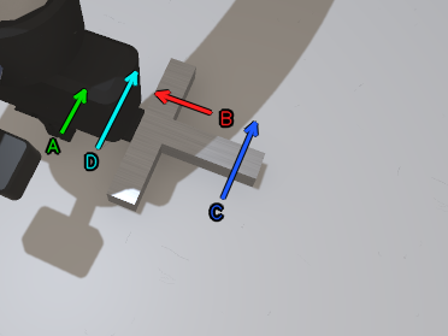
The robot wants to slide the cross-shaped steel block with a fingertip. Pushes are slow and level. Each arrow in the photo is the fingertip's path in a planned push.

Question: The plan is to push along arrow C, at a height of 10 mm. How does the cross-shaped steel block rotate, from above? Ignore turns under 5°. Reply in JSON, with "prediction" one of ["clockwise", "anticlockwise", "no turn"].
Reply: {"prediction": "anticlockwise"}

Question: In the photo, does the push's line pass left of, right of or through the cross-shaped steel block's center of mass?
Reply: Right of it

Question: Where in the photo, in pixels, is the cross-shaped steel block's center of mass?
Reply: (154, 131)

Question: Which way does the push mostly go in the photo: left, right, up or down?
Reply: up
